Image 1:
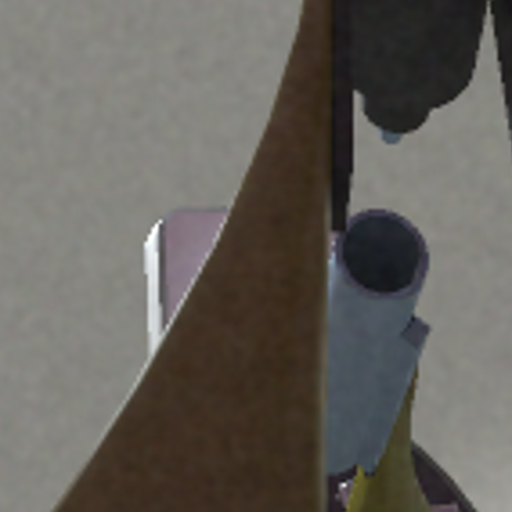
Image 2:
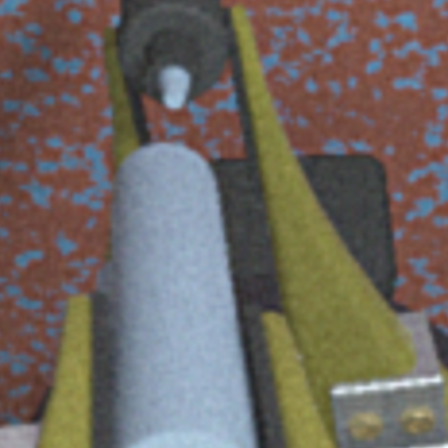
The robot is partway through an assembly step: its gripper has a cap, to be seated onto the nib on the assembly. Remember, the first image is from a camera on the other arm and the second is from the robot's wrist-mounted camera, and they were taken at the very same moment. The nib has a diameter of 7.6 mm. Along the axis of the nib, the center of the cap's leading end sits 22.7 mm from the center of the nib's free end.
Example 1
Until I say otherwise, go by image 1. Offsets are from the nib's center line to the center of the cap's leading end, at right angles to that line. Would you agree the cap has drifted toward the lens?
No

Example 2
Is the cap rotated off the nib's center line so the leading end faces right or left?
right

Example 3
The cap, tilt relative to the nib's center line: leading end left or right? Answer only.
right

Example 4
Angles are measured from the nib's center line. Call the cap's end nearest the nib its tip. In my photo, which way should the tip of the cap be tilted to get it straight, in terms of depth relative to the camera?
Away from the camera

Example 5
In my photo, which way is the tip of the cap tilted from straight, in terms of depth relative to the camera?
Toward the camera
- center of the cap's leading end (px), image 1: (381, 253)
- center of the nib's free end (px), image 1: (390, 135)
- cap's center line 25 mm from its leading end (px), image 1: (355, 342)
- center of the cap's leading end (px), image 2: (164, 190)
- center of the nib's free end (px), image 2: (174, 100)
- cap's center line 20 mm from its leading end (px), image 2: (169, 273)
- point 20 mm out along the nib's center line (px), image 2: (178, 184)
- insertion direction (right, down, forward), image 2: [0.10, -0.37, 0.92]
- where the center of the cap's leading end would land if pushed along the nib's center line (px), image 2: (162, 94)
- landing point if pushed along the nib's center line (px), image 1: (403, 128)

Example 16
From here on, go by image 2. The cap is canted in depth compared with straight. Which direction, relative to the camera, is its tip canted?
Away from the camera
